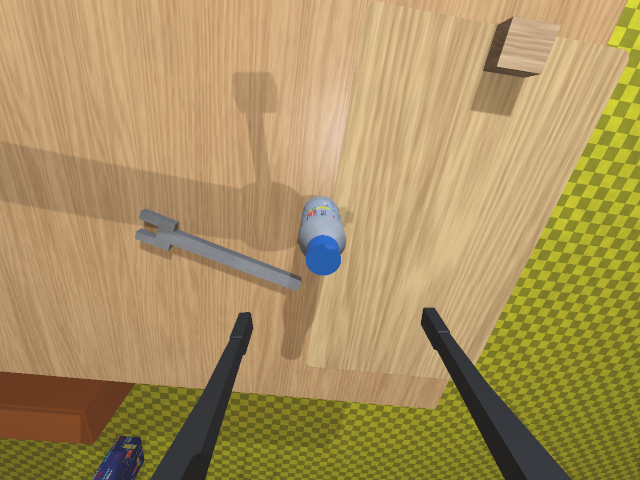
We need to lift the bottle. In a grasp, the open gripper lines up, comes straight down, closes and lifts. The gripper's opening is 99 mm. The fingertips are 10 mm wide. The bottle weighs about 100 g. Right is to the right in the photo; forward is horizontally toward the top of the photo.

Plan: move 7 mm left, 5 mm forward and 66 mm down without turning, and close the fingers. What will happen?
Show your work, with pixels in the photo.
Open fingertips: (260, 259) and (383, 256)
Their height above the table: 114 mm
Way in: clear.
The fingers overlap it by 5 mm from their tips.
Width at the pads: 27 mm
Once gripped, the pads press on it head-on.
Weight: about 100 g
Center of mass: (321, 229), 1 mm horizontally from the middle of where it's gripped
The pads can hold that.
Answer: It's held firmly, and lifts cleanly.

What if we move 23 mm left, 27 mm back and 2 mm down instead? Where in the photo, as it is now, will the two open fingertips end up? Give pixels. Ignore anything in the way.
(220, 353) and (378, 349)

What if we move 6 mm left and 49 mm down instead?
(258, 276) and (389, 273)
